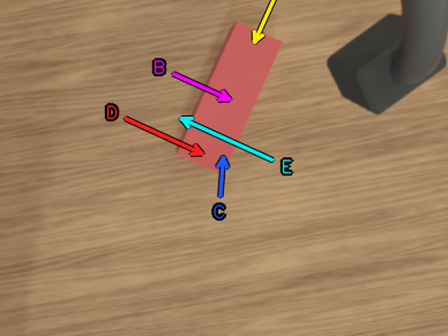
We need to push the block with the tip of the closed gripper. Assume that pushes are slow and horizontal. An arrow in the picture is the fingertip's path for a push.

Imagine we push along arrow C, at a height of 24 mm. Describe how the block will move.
It slides along with almost no turn.
